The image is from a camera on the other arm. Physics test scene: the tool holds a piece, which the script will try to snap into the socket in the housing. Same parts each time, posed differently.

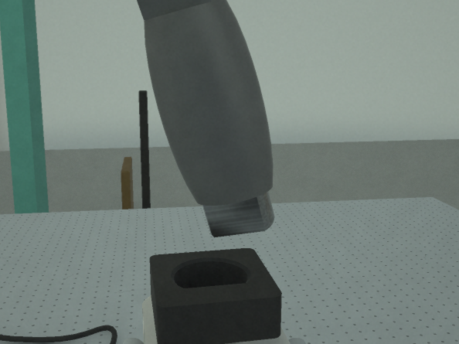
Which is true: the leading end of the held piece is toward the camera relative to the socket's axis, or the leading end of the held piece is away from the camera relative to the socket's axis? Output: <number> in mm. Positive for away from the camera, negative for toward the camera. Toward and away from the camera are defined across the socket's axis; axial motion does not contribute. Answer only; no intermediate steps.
-0.1
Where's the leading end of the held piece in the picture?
[243, 226]
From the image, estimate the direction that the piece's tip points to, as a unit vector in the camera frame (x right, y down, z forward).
[0.26, 0.93, 0.25]

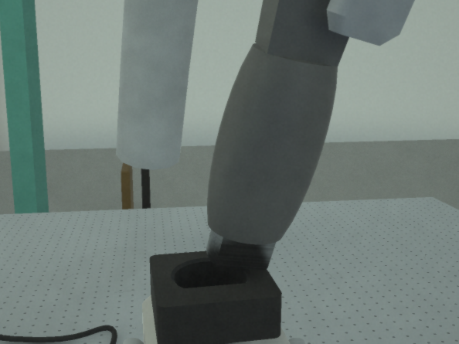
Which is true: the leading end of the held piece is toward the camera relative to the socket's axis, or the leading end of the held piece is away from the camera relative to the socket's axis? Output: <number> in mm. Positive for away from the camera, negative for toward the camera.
0.9
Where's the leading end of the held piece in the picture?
[237, 257]
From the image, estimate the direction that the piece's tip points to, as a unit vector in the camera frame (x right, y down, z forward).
[-0.22, 0.89, 0.40]

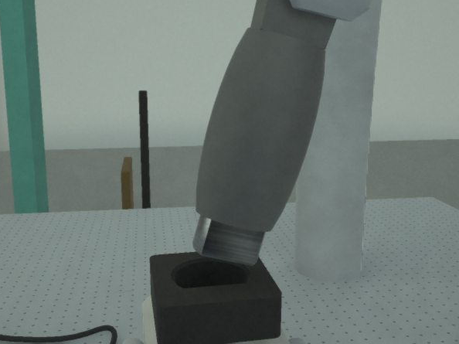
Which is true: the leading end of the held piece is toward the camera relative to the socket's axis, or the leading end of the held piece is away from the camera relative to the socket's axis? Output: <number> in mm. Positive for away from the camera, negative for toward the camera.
-2.0
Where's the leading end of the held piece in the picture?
[223, 254]
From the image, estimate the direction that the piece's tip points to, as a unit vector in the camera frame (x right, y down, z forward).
[-0.27, 0.96, 0.12]
